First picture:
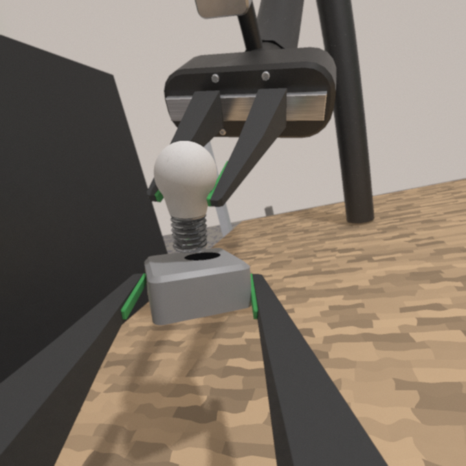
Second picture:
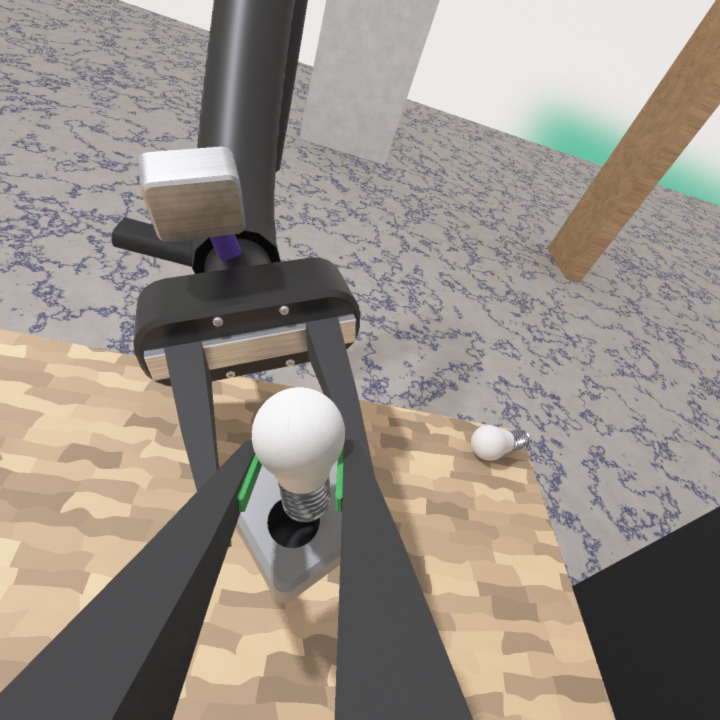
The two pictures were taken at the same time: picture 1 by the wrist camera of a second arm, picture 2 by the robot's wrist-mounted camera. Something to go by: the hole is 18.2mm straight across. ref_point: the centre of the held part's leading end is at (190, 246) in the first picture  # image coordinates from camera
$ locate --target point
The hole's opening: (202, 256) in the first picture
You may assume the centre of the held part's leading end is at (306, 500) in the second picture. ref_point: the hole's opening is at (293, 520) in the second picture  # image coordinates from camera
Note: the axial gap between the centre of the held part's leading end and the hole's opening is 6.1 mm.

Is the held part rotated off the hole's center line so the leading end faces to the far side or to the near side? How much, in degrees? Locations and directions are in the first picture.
far side, 14°

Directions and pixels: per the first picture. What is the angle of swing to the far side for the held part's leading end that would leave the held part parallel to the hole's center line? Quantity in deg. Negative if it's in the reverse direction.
-14

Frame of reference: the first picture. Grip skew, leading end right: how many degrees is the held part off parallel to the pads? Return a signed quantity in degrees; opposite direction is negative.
0

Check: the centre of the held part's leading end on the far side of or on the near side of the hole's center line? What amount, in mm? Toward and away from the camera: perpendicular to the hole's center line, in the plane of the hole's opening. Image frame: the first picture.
near side, 2.8 mm

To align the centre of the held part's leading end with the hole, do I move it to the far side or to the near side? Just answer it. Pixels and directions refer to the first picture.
far side

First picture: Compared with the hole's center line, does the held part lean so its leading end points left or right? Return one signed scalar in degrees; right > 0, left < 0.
-1

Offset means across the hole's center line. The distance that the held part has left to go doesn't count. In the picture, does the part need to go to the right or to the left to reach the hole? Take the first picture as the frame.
It needs to go to the right.

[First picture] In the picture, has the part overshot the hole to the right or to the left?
It has overshot to the left.
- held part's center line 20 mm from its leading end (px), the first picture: (187, 206)
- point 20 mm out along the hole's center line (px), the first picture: (199, 216)
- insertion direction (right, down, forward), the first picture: [0.06, 0.99, 0.14]
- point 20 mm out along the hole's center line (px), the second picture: (295, 499)
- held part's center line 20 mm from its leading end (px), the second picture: (302, 464)
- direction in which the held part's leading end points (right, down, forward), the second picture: [0.00, 0.78, 0.63]
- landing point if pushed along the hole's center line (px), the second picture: (305, 507)
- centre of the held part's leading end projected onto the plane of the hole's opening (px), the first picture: (191, 258)
